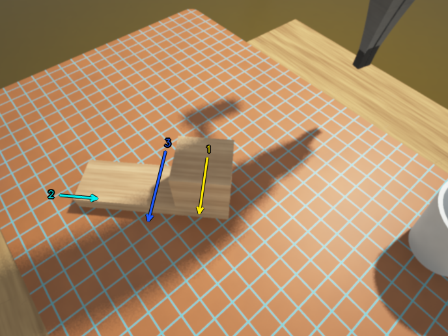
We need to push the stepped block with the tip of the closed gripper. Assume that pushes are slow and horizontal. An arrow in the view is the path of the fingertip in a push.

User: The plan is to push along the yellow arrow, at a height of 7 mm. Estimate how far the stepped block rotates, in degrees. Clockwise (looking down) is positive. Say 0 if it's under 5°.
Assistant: 38
